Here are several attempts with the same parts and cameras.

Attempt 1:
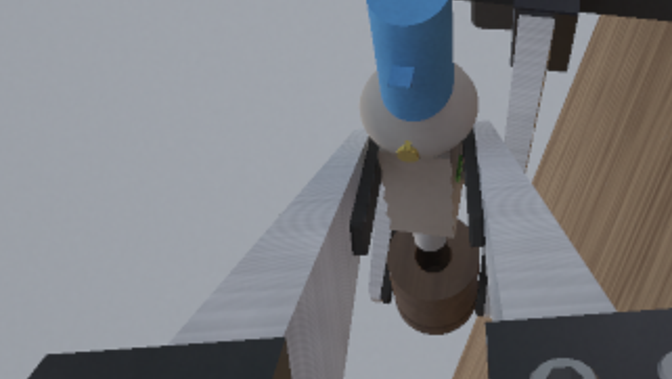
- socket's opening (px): [433, 254]
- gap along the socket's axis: 8 mm

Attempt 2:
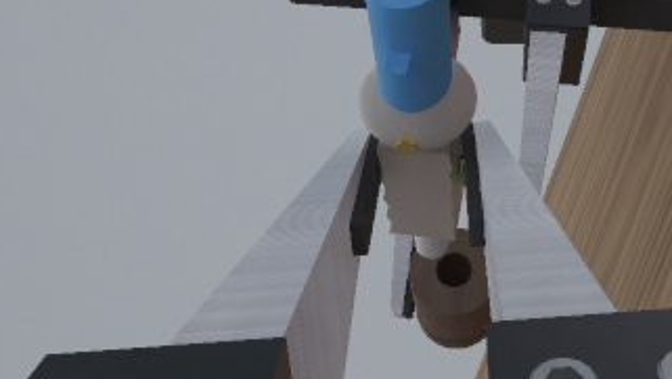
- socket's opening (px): [454, 269]
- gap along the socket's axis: 13 mm
